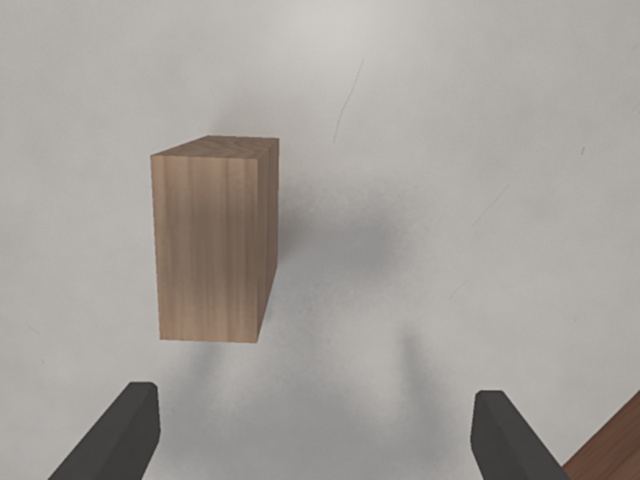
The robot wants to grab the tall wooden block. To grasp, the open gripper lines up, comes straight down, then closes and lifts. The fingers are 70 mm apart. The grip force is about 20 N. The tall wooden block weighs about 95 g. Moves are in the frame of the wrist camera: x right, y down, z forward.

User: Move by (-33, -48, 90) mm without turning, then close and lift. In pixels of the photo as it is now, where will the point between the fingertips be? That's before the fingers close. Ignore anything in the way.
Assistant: (234, 218)

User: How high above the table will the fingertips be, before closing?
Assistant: 36 mm

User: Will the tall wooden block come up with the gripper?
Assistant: Yes

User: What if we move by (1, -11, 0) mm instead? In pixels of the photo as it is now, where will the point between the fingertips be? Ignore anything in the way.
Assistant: (320, 364)

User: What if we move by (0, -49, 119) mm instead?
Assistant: (317, 217)

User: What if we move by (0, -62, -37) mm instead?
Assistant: (313, 85)
